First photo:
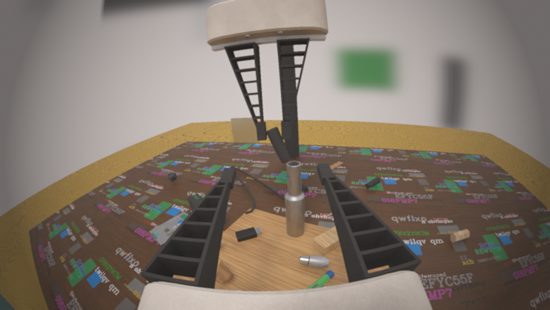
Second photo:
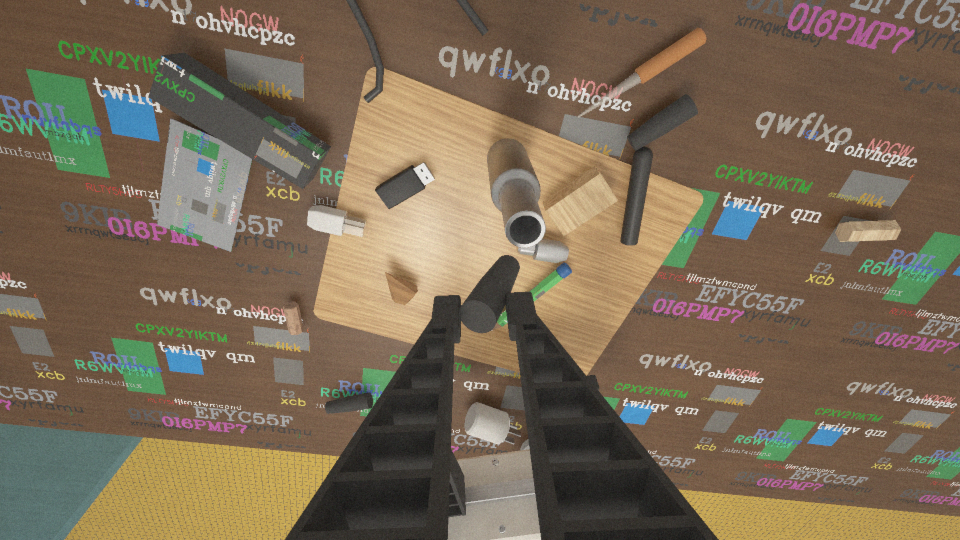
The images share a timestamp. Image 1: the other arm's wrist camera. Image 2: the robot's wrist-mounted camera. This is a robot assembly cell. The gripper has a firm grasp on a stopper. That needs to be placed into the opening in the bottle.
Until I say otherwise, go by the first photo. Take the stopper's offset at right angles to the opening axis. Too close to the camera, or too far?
Too close.

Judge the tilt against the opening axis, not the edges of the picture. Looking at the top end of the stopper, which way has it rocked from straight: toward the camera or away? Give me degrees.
Away from the camera, 3°

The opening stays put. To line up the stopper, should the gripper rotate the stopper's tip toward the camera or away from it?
Rotate the tip 3° away from the camera.

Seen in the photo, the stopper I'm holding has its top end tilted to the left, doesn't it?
Yes

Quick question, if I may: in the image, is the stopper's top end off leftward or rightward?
It is off 20° leftward.

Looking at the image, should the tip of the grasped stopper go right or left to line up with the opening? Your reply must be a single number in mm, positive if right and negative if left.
9.8

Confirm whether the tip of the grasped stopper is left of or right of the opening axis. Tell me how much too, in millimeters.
left, 9.8 mm
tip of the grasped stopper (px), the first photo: (285, 161)
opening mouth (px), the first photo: (293, 163)
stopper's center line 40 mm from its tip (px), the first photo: (272, 131)
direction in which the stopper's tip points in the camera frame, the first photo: [0.41, 0.88, 0.26]
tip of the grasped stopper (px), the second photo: (508, 265)
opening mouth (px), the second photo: (525, 230)
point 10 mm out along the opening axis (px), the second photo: (527, 239)
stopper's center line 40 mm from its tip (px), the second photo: (479, 312)
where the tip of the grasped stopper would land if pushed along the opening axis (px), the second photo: (506, 256)
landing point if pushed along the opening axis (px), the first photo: (286, 168)
